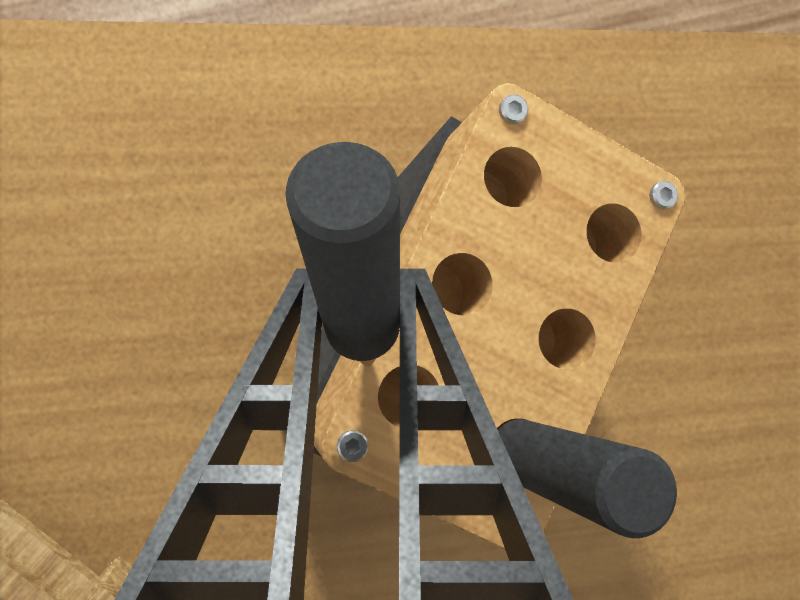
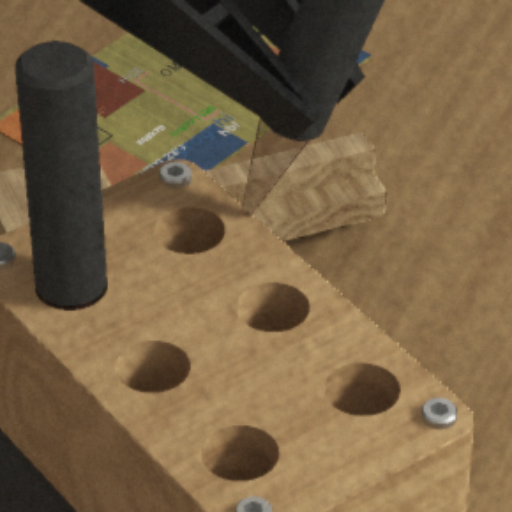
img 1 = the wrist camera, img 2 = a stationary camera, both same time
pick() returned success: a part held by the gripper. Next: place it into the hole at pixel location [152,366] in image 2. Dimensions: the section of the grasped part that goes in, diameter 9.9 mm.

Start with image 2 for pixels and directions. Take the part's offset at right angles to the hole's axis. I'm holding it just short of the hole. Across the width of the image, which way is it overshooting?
To the right.
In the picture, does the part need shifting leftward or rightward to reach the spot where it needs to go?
It needs shifting leftward.
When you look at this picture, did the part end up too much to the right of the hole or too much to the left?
right
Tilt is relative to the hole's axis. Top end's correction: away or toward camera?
toward
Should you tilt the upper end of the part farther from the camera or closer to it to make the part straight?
closer
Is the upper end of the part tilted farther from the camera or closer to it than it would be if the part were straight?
farther
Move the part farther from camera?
No
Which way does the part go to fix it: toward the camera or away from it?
Toward the camera, 37.7 mm.
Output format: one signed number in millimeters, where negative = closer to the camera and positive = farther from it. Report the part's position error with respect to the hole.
37.7
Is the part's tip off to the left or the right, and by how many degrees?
The left, 20.2°
